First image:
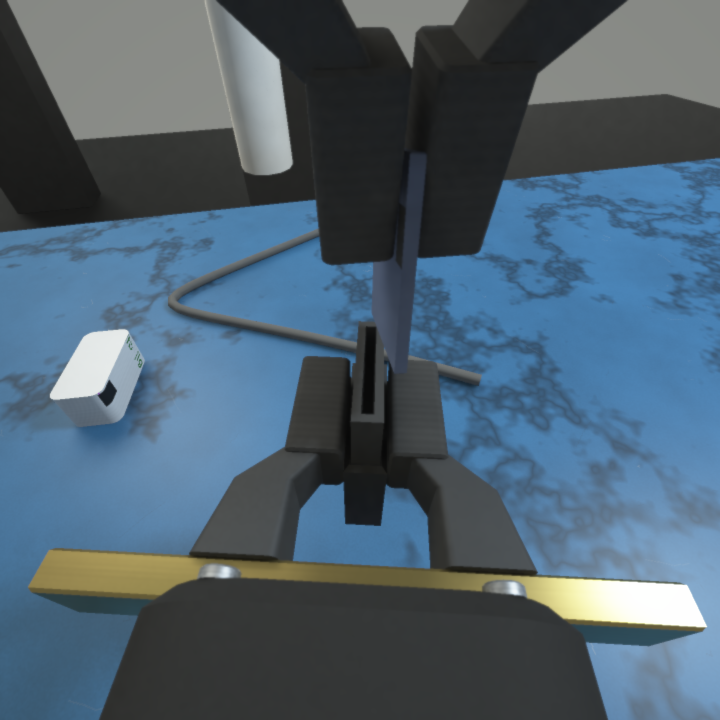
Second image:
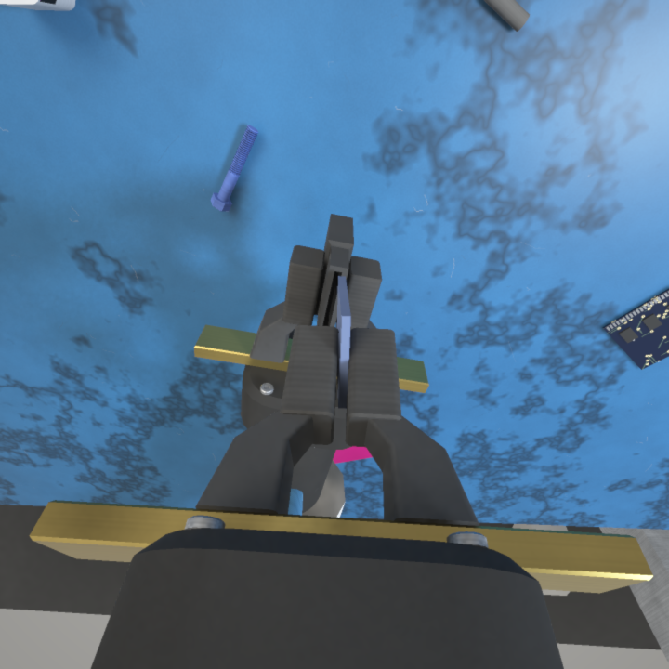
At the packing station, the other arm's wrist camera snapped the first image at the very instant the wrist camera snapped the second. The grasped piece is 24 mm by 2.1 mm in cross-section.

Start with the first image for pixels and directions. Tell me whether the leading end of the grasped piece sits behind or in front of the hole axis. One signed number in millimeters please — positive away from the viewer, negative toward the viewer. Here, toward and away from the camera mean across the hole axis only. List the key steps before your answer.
The first image: leading end at [386, 339], hole at [369, 365]
The second image: leading end at [340, 314], hole at [330, 305]
Let g be the gap along the axis, d the offset away from the first image's camera, and s the offset to the right in the first image
s ≈ 3.0 mm
In the first image it looks 5.0 mm out along the axis: 0.7 g + 0.71 d - 0.02 s = 5.0
In the second image it looks 2.6 mm out along the axis: 0.54 g - 0.83 d + 0.13 s = 2.6
Solving: g = 6.0 mm, d = 1.2 mm
=> 1.2

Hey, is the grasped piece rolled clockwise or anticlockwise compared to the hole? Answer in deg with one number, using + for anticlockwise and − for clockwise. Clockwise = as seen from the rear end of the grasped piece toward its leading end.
10

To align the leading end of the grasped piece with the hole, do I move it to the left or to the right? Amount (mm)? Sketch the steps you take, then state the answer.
Leading end at [386, 339], hole at [369, 365]
Gap along the axis ≈ 6.0 mm
Pushed straight in, it lands at [384, 361]
Its miss has a component of 15.0 px to the right
Scale that way ≈ 5.0 px/mm
Offset = 15.0 / 5.0 = 3.0 mm
=> left, 3.0 mm

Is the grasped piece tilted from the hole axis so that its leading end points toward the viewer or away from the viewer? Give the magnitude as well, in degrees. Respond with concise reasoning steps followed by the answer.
If it were straight, the grasped piece would be seen about 49° from end-on
It's seen about 62° from end-on
Its rear end leans 62 - 49 = 13° away from the viewer, so its leading end points toward the viewer
=> toward, 13 deg
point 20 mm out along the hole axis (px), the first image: [373, 279]
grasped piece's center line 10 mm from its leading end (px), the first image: [389, 289]
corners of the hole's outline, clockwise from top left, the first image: [365, 326], [376, 326], [374, 414], [360, 414]
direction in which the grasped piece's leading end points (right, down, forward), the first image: [-0.01, 0.85, 0.52]
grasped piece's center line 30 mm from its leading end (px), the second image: [343, 361]
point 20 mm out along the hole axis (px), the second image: [328, 344]
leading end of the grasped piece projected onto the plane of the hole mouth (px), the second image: [340, 303]
